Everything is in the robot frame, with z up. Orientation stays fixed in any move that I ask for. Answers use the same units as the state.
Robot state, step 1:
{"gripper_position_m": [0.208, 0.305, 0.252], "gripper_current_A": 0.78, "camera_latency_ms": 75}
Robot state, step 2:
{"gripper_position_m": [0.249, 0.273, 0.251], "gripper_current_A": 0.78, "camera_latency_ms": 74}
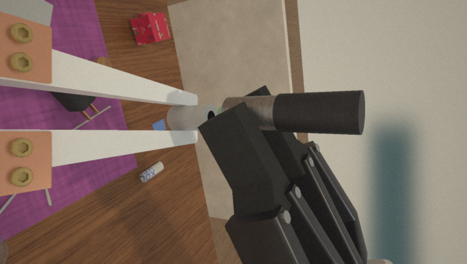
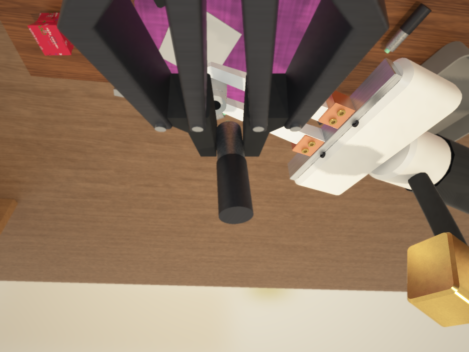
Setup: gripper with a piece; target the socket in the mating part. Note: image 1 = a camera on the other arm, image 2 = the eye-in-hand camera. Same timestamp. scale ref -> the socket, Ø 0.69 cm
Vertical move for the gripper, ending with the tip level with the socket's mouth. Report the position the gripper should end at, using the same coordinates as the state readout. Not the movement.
[0.249, 0.273, 0.240]
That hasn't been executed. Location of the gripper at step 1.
[0.208, 0.305, 0.252]
